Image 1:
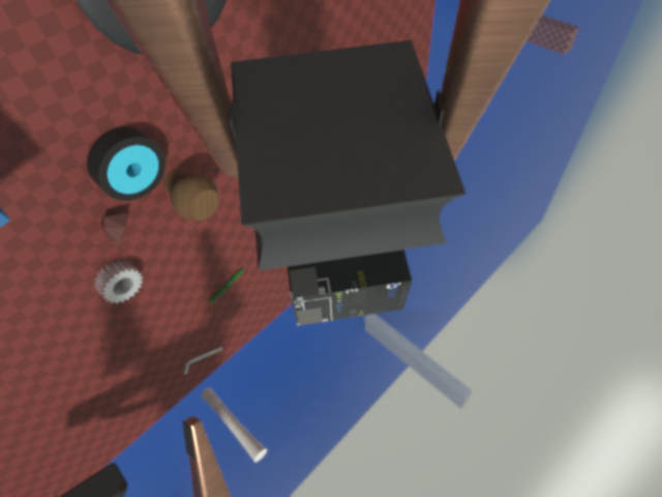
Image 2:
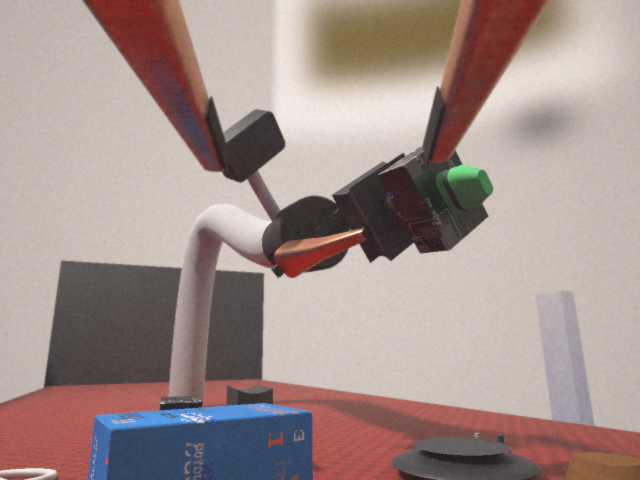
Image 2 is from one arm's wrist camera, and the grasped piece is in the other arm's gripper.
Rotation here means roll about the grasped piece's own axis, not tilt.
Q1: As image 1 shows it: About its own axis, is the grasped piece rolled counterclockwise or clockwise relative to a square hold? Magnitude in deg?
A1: counterclockwise, 7 degrees

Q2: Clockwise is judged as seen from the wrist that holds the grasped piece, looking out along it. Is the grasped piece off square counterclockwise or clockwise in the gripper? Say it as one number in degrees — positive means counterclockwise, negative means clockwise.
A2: 7
